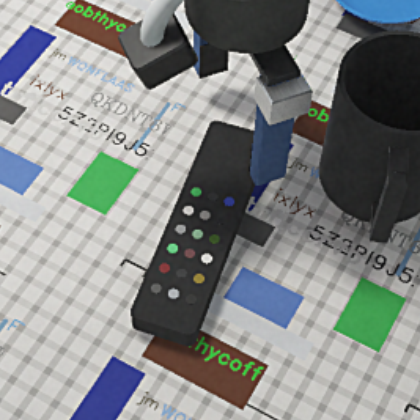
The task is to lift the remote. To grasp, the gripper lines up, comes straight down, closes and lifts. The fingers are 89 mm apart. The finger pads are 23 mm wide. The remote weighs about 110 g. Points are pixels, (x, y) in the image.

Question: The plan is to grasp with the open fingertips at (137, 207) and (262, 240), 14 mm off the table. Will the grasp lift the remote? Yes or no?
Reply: Yes
